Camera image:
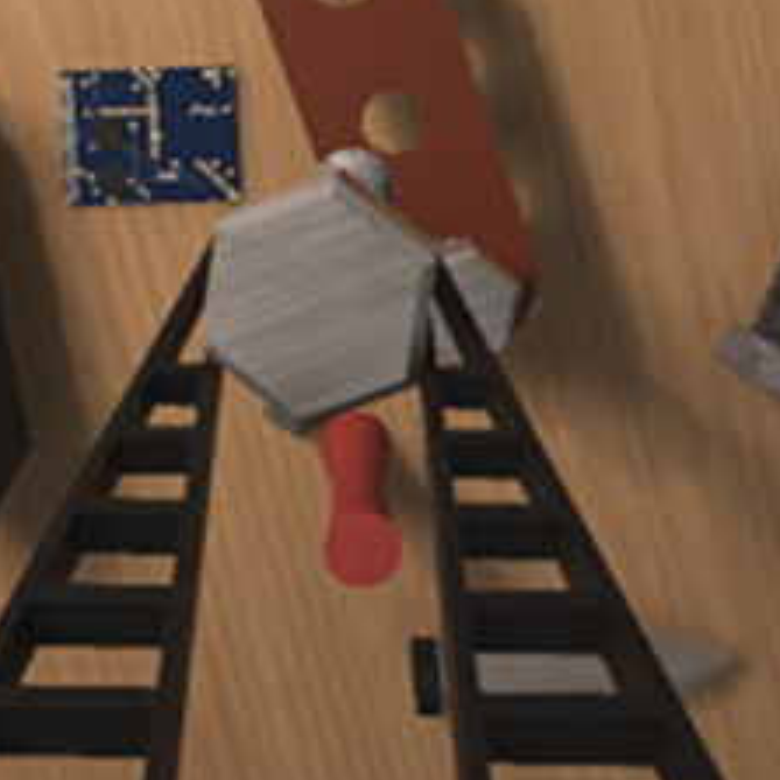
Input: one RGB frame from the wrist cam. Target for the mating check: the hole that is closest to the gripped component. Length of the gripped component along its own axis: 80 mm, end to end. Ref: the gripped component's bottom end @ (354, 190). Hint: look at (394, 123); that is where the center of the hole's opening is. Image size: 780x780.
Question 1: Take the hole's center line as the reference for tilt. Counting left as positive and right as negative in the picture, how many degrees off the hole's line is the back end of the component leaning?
5°
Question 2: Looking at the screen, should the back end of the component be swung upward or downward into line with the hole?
downward
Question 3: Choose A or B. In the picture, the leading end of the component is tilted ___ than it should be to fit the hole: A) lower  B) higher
A
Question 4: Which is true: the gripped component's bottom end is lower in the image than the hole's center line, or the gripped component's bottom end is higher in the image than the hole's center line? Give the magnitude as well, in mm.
Higher, 0.4 mm
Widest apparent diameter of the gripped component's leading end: 79 px
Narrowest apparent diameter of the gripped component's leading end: 77 px
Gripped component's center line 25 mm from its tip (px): (346, 215)
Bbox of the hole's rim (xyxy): [361, 90, 427, 155]
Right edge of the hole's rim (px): (427, 123)
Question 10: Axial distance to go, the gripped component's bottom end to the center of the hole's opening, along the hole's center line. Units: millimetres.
Hard to tell when looking along the axis: about 58 to 87 mm. A side view would help.
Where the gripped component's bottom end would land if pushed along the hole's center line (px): (346, 121)
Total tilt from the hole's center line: 6°
